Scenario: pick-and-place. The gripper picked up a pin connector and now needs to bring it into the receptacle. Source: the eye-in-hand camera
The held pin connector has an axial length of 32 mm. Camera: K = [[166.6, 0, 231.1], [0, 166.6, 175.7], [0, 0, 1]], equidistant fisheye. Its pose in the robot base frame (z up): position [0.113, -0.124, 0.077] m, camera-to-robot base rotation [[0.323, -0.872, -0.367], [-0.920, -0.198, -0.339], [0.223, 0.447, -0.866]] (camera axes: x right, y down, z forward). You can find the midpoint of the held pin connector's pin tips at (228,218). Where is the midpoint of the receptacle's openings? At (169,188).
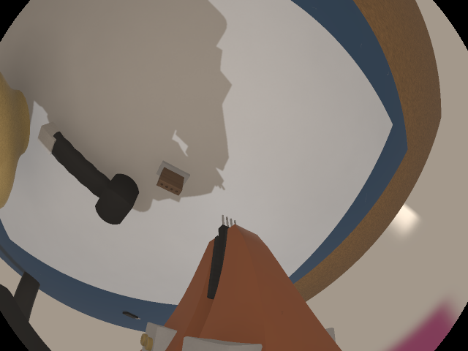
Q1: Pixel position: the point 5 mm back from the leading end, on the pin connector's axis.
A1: (229,225)

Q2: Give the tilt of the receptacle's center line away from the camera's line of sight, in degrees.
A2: 40°

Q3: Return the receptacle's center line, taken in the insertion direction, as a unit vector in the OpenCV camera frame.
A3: [-0.13, -0.56, 0.82]

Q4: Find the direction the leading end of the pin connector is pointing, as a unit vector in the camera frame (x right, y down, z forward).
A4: [-0.09, -0.55, 0.83]

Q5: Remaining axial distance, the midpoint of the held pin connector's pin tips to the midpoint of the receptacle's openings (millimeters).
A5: 3.4 mm

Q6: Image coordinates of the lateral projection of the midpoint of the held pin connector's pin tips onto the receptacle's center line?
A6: (167,193)

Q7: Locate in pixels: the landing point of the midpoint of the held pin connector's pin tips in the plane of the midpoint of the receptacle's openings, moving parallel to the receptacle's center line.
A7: (228,213)

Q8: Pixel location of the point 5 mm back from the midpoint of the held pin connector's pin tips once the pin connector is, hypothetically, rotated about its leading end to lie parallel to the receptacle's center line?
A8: (230,225)

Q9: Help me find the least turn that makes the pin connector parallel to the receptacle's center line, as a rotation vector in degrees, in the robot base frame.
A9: [3, 0, 0]

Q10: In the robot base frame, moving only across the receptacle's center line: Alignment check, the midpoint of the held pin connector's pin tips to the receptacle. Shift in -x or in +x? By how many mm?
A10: +x, 8.7 mm

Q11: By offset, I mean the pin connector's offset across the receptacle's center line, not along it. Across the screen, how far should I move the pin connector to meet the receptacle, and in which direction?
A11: 28.9 mm to the left

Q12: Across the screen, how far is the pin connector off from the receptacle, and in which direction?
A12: 28.9 mm to the right

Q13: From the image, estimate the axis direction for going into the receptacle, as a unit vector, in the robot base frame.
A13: [0.15, -0.04, -0.99]

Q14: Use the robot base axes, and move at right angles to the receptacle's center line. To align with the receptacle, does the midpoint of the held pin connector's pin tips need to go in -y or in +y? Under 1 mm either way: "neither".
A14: +y

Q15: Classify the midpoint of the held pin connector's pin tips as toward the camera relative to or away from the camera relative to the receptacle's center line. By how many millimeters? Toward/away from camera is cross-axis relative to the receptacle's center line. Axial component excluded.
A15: Away, 15.7 mm

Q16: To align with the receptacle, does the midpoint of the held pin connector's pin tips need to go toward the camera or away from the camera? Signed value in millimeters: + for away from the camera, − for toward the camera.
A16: -15.7
